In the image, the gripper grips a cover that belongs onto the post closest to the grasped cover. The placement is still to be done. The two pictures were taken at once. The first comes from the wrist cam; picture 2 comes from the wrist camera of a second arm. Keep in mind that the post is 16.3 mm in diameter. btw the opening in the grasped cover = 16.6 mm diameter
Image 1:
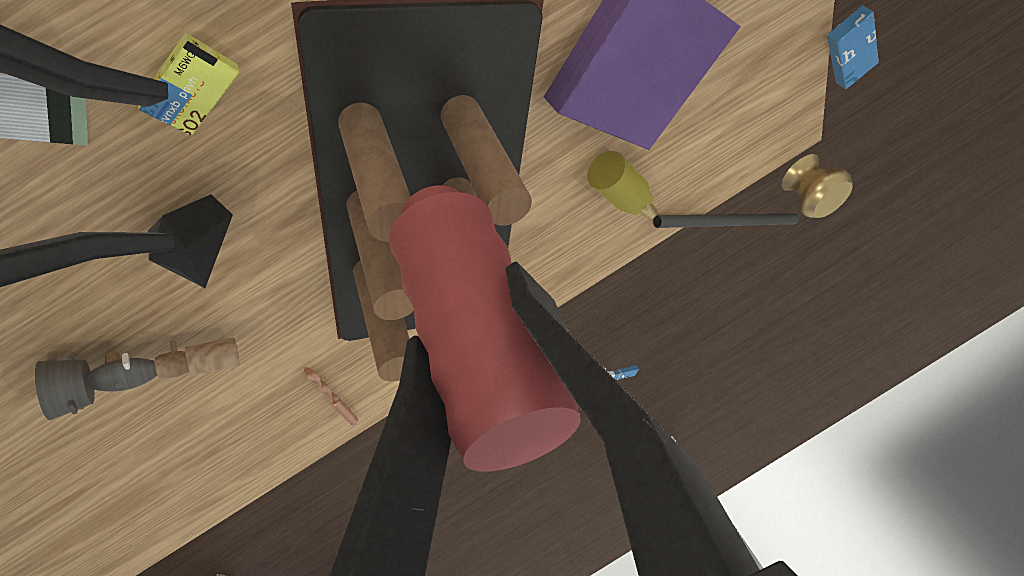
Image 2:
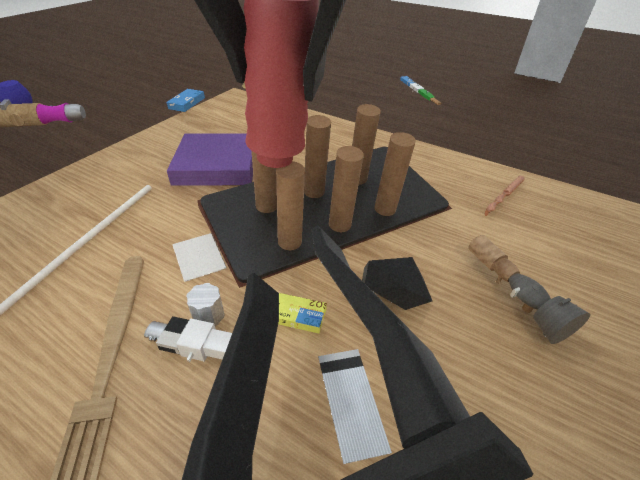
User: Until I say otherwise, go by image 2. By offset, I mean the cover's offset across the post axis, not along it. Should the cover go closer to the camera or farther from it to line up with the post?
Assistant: Closer
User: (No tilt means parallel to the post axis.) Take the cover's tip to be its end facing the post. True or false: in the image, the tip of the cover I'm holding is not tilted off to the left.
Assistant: False
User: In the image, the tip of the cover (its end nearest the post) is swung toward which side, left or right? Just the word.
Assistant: left
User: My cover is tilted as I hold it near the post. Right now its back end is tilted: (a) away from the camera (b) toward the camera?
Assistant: a
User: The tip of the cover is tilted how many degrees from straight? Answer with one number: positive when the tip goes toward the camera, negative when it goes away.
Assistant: +2.6°
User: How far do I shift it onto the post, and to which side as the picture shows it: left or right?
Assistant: 8.9 mm to the right
